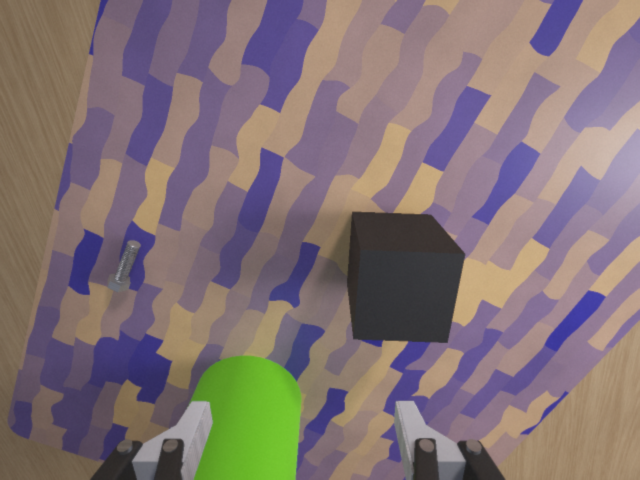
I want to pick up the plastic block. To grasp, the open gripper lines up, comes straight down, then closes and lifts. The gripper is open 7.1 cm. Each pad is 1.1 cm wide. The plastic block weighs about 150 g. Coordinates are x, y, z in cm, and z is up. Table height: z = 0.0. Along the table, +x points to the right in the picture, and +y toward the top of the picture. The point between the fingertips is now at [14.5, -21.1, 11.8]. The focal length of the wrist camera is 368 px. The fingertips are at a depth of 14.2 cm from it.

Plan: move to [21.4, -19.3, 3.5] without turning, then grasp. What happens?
A finger hits the plastic block on the way in.

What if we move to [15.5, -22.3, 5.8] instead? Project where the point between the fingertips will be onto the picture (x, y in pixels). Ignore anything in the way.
[326, 340]

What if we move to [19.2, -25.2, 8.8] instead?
[401, 426]
